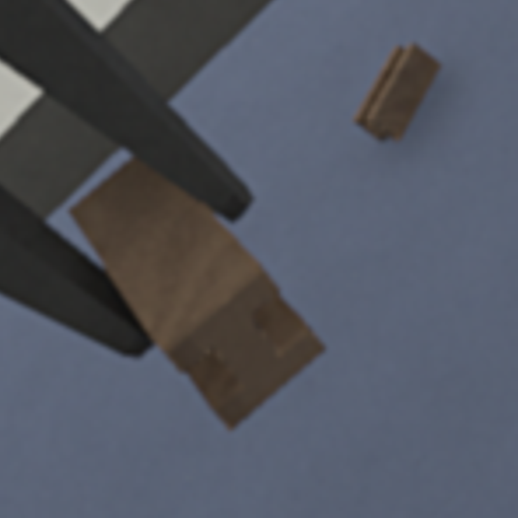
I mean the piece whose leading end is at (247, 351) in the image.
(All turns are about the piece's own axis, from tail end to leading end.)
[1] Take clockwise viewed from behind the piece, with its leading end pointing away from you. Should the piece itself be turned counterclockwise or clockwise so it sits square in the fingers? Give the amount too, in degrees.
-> clockwise, 18.3°

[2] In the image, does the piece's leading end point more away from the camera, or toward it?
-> toward

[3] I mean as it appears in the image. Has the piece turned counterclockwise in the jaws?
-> no
